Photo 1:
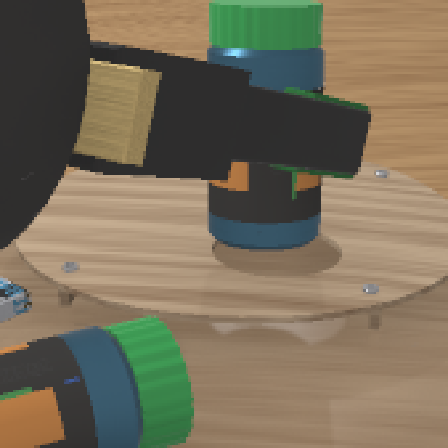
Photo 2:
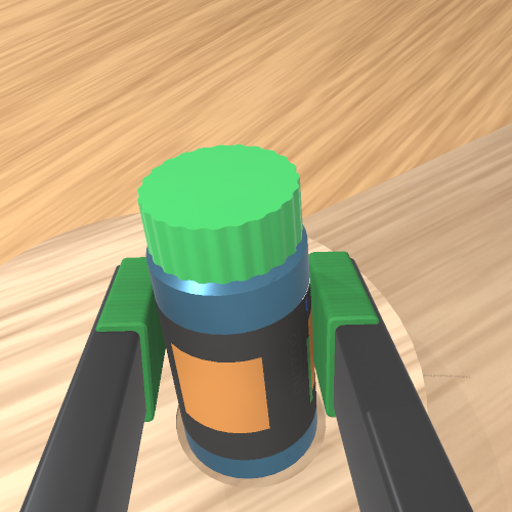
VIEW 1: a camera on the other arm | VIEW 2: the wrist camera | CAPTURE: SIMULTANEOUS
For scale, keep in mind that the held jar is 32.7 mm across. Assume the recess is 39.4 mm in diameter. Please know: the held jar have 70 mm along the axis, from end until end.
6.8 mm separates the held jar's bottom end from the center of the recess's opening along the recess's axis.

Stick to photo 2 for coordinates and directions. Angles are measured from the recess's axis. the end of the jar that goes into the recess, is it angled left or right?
right
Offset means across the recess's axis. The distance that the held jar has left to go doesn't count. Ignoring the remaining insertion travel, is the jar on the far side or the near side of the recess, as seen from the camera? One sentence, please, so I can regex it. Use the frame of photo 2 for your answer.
It is on the near side.
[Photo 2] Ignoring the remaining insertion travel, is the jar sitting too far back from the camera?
No.
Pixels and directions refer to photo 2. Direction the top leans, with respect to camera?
Away from the camera.
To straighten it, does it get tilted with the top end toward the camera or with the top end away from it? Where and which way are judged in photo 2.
Top toward
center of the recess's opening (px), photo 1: (277, 249)
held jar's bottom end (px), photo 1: (264, 236)
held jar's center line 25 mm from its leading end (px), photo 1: (265, 155)
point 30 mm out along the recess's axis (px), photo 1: (280, 157)
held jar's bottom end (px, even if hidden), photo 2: (251, 424)
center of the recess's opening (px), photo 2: (250, 416)
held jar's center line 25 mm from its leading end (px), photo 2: (241, 352)
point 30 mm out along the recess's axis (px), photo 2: (249, 340)
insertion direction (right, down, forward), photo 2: [0.04, 0.79, 0.61]
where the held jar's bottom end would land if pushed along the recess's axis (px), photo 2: (251, 440)
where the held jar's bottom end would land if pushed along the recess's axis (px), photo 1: (263, 257)
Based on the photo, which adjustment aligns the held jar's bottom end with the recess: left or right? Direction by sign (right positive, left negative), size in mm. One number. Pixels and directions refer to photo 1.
3.9
